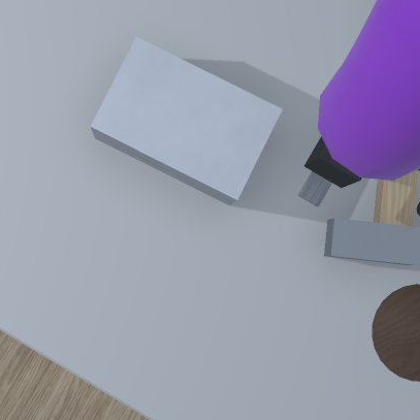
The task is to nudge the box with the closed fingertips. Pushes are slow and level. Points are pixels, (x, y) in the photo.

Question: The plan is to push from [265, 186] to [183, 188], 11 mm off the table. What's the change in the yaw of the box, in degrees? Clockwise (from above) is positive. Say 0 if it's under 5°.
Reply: 26

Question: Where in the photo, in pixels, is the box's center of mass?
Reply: [184, 124]

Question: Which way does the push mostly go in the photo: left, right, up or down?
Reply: left
